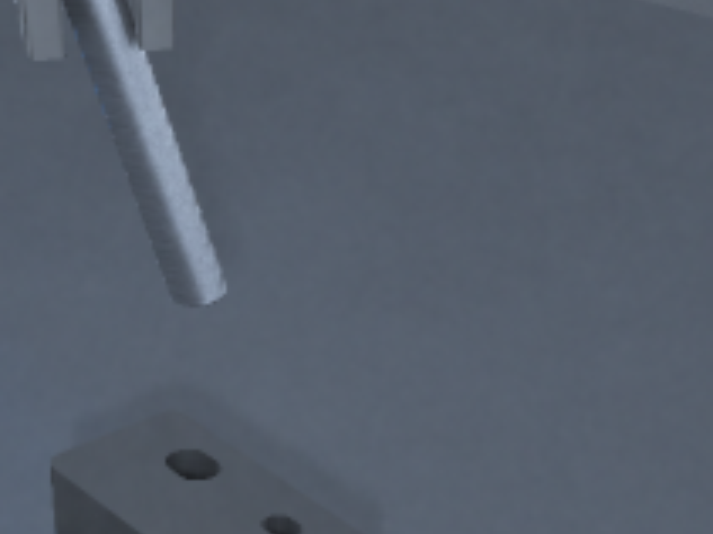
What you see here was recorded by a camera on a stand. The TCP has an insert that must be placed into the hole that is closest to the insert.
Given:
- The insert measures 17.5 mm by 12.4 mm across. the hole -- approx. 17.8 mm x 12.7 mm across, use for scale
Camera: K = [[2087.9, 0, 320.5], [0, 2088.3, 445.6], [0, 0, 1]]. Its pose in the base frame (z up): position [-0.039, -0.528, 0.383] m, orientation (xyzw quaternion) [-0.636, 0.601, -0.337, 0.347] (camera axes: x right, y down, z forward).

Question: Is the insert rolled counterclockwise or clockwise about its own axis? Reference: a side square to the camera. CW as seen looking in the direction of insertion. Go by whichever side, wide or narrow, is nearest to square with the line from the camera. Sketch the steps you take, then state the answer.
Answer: Across its leading end, its midline runs from (185, 305) to (214, 285)
Square to the camera, that would run from (180, 302) to (219, 288)
So it's rolled about 31° counterclockwise
Final answer: Counterclockwise
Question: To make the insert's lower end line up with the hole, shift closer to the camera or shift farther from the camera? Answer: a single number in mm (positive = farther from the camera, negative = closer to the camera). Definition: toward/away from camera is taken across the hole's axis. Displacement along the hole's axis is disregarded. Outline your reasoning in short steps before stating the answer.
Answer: Leading end at (200, 295), hole at (193, 464)
Gap along the axis ≈ 54.2 mm
Pushed straight in, it lands at (203, 464)
Its miss has a component of 0.4 px closer to the camera
Scale that way ≈ 1.9 px/mm
Offset = 0.4 / 1.9 = 0.2 mm
Final answer: 0.2
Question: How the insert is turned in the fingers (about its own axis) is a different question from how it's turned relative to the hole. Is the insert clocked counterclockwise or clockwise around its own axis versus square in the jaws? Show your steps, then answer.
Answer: Across its leading end, its midline runs from (185, 305) to (214, 285)
Square in the fingers, that would run from (181, 302) to (219, 288)
So it's rolled about 29° counterclockwise
Final answer: Counterclockwise
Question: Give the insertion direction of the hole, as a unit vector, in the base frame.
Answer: [0.00, 0.00, -1.00]
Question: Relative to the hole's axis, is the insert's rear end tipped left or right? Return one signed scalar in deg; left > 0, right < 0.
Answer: 17
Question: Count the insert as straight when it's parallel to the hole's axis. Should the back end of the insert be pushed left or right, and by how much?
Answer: Right, 17°
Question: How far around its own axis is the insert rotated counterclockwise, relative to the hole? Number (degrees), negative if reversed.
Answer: 3
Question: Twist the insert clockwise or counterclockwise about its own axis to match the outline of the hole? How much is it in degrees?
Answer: 3 deg clockwise
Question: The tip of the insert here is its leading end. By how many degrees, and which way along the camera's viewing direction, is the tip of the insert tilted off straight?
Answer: 3° toward the camera
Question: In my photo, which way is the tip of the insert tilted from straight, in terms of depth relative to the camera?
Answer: Toward the camera
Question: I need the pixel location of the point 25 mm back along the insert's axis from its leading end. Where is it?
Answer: (171, 213)
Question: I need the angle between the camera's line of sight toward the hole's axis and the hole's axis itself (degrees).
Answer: 57
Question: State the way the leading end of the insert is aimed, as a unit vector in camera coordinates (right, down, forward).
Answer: [0.28, 0.83, 0.49]
